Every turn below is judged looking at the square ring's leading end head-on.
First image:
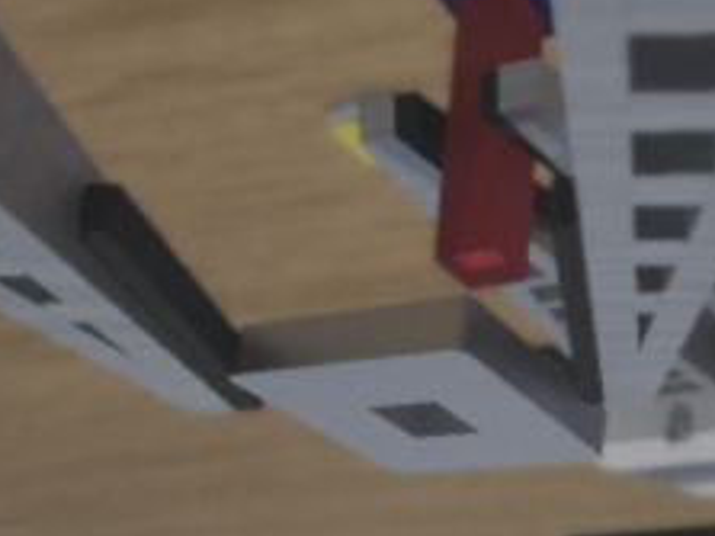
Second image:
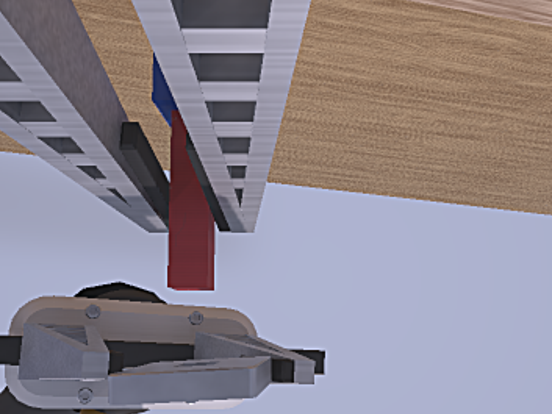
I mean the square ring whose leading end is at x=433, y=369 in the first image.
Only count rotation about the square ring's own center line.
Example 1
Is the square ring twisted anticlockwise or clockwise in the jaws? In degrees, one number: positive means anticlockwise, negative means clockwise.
-25
